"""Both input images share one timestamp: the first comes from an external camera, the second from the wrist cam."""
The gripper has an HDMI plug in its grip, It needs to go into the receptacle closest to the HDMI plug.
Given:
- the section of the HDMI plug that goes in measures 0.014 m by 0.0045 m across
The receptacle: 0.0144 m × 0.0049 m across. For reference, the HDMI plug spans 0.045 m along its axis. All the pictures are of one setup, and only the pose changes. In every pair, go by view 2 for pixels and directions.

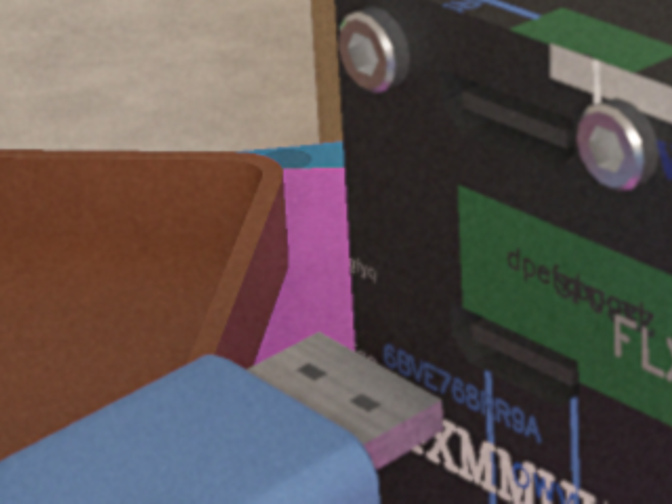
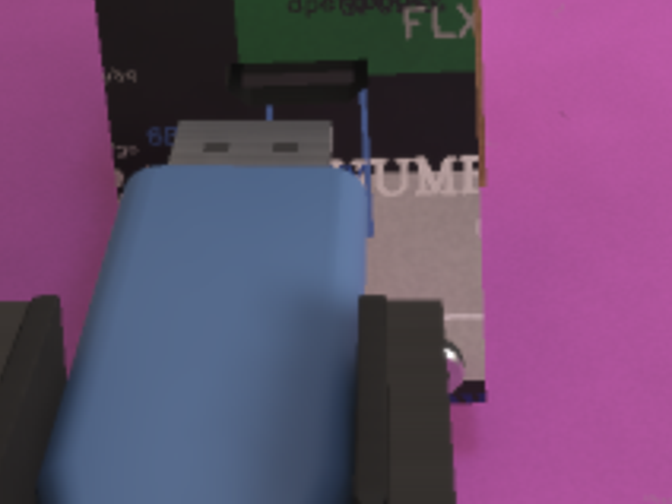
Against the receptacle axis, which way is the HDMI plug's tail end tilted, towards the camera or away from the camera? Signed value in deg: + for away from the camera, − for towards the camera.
3.2
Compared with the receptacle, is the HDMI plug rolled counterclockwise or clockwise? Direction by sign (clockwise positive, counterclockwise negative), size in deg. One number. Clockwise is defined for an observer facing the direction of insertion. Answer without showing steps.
2.1
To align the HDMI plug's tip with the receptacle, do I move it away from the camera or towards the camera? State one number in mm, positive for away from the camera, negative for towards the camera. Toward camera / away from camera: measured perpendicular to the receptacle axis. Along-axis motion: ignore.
0.2
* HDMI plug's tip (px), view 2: (256, 139)
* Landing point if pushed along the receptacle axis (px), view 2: (267, 77)
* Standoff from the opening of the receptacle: 11.0 mm

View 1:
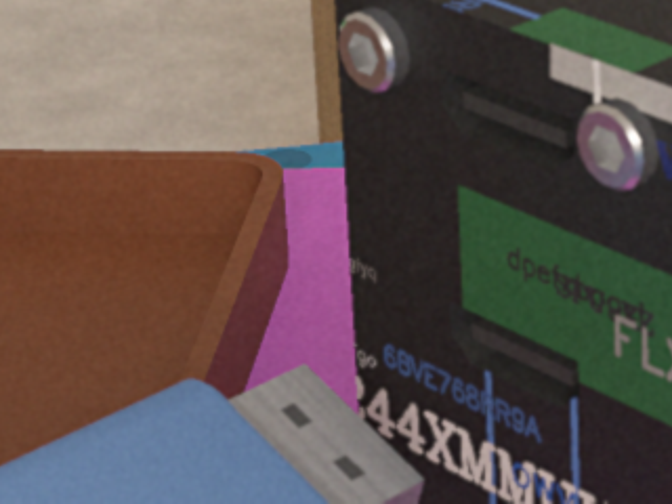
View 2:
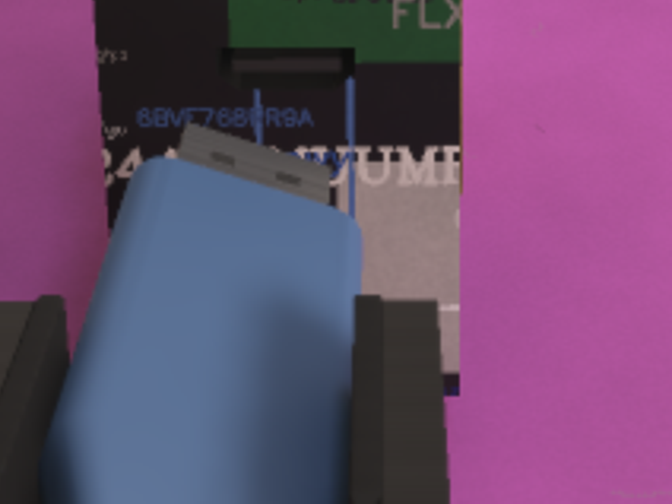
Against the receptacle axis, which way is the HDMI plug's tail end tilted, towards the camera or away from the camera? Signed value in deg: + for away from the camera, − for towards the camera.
0.0
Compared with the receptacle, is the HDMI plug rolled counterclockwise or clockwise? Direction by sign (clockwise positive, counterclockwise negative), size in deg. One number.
19.8
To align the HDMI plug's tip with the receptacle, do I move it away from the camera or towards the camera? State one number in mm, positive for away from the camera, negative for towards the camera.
-2.4
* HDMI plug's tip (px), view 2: (252, 163)
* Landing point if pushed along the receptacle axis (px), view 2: (264, 87)
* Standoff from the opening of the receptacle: 14.2 mm

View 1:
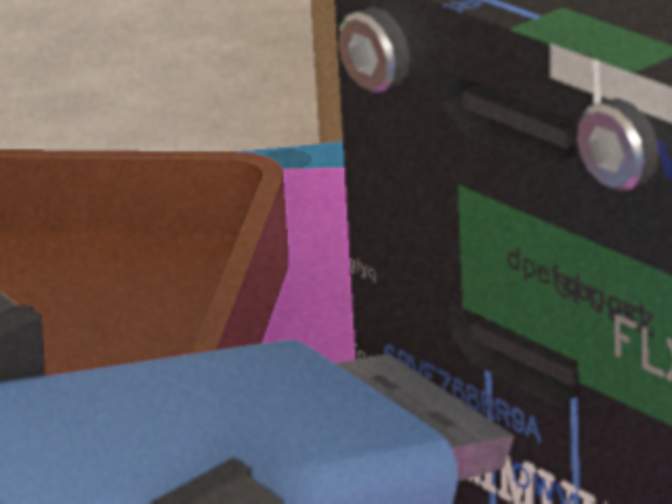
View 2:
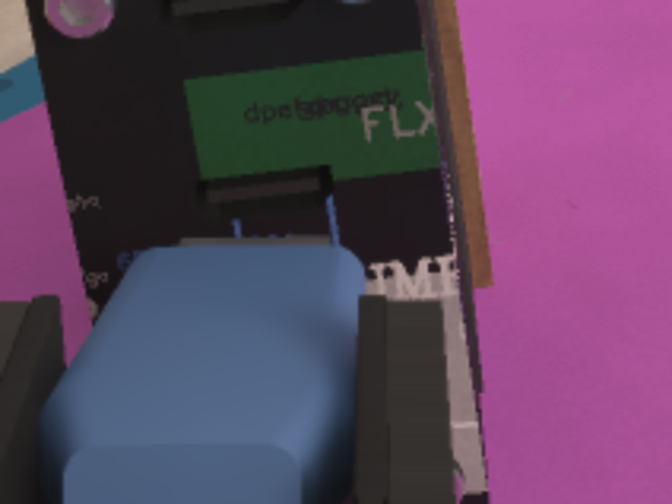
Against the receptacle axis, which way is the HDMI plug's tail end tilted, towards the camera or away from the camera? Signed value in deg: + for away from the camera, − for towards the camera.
-16.1
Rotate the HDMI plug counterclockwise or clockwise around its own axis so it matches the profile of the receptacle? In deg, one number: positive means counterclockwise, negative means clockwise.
6.8
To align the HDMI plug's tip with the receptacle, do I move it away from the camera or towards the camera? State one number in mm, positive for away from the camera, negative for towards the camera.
-2.4
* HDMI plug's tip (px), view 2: (257, 260)
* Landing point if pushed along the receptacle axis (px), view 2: (264, 217)
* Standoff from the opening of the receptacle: 7.4 mm

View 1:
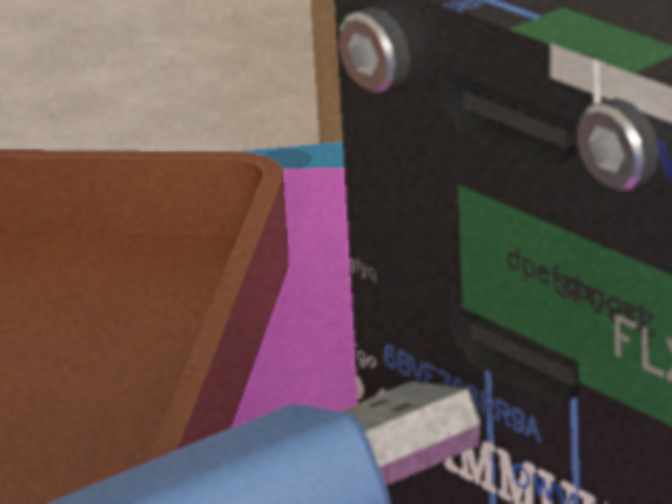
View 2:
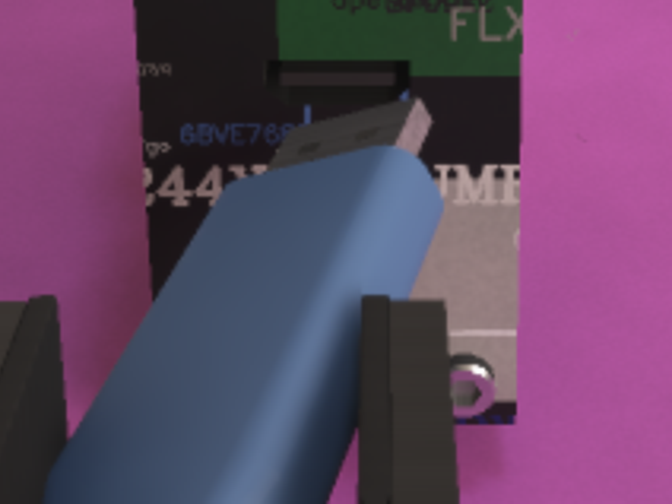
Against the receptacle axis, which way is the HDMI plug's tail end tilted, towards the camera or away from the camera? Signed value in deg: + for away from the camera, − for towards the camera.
10.0
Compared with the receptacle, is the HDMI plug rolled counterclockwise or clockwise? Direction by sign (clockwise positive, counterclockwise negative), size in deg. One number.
-26.9
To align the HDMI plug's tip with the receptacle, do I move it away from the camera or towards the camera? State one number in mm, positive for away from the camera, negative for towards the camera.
0.4
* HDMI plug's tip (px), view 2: (365, 131)
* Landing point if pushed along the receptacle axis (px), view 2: (366, 80)
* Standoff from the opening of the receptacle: 9.3 mm

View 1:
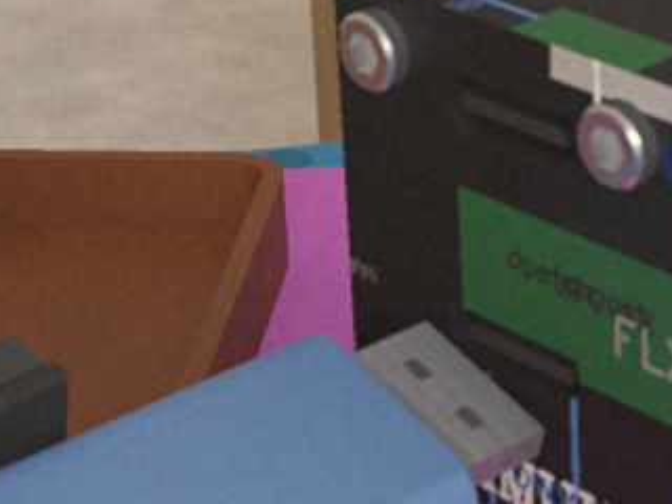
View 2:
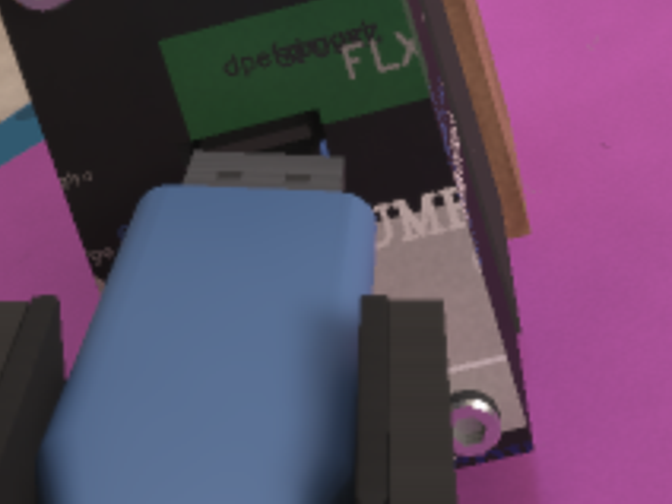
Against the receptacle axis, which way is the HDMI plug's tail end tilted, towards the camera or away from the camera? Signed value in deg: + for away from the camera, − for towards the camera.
1.1
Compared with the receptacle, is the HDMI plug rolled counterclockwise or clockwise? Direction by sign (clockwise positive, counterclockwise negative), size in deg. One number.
16.4
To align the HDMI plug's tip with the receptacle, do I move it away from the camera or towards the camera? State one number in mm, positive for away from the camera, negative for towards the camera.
0.7
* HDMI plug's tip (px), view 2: (269, 174)
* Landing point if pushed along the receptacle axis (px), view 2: (274, 145)
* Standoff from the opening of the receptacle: 5.4 mm
